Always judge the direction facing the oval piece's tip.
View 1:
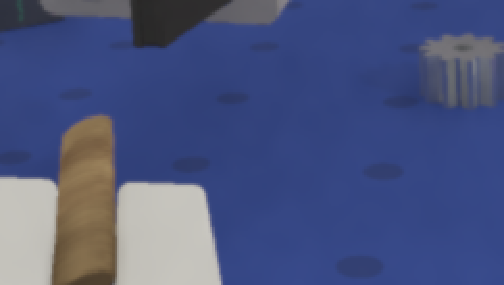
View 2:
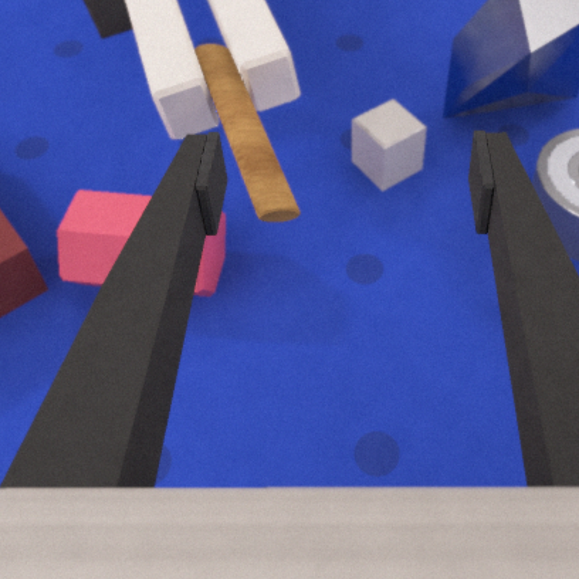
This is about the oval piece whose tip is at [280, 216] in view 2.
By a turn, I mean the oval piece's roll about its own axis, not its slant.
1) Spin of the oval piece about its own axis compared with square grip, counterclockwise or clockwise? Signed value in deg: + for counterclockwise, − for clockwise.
-27

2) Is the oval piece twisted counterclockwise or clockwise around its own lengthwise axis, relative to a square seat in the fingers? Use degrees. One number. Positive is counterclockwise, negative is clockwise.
-27
